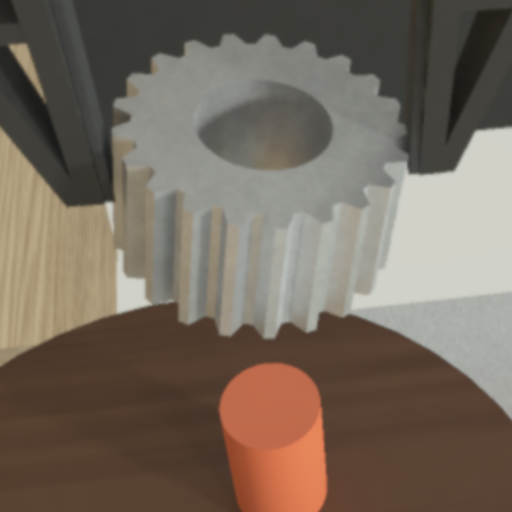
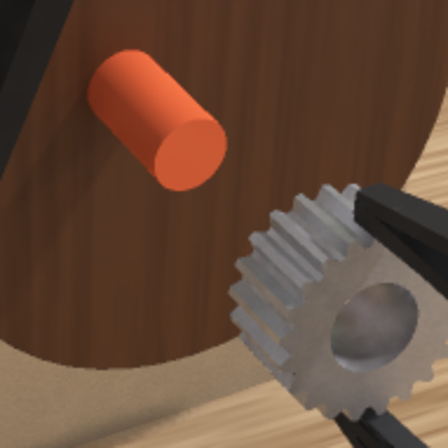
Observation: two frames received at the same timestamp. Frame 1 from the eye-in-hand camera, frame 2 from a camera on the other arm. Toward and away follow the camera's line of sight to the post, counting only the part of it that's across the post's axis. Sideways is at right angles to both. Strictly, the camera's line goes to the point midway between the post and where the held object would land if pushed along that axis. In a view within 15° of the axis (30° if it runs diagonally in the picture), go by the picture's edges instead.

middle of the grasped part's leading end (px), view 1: [253, 233]
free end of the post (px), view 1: [270, 405]
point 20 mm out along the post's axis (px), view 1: [259, 323]
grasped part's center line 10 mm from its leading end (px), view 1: [259, 169]
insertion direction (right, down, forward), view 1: [-0.03, 0.63, 0.77]
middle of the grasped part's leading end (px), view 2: [320, 277]
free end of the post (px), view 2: [190, 155]
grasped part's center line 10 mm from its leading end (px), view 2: [352, 307]
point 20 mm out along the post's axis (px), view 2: [251, 217]
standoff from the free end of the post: 39.1 mm
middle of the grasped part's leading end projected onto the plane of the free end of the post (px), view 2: [195, 149]
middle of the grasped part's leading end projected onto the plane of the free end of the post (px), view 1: [276, 409]
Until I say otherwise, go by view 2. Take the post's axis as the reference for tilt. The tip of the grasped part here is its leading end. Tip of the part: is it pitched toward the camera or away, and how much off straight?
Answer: Away, 10°
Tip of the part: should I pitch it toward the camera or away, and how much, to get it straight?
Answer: Toward, 10°
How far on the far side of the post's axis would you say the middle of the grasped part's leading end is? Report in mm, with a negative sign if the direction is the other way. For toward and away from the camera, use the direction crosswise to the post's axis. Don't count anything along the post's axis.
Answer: -0.2
